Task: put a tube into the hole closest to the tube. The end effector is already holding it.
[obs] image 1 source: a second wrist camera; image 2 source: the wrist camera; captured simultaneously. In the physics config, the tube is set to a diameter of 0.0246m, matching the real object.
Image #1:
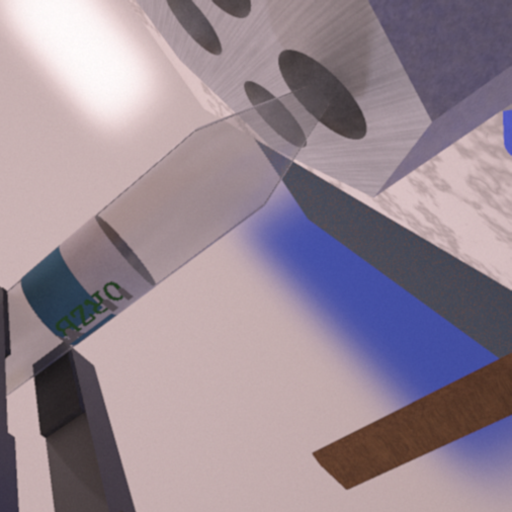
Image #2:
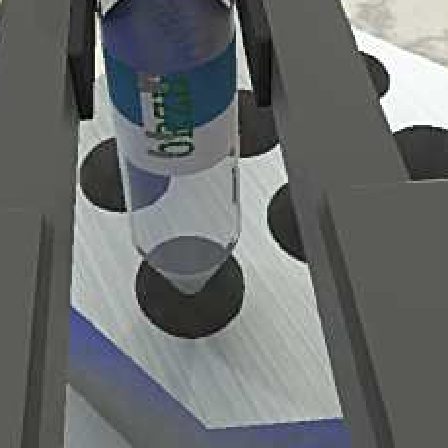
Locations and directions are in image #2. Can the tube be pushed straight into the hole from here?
Yes. It's lined up and straight, so push it straight in.
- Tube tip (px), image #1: (318, 95)
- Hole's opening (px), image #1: (319, 95)
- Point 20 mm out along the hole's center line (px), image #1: (238, 160)
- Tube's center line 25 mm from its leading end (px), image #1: (218, 175)
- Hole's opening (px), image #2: (189, 283)
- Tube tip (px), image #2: (189, 282)
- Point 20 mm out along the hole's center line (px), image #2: (185, 230)
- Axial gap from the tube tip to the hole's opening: 0 mm
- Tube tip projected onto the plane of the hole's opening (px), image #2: (189, 282)
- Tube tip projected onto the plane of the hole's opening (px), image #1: (318, 95)
